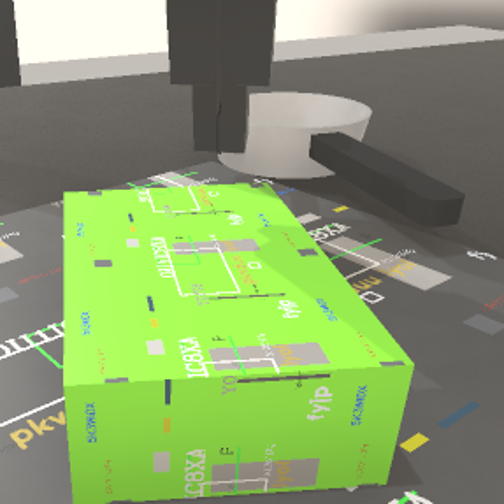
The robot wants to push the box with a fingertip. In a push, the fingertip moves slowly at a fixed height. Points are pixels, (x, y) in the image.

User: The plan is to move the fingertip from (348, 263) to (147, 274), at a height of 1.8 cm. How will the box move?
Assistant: It slides, and turns counterclockwise by about 40° (seen from above).
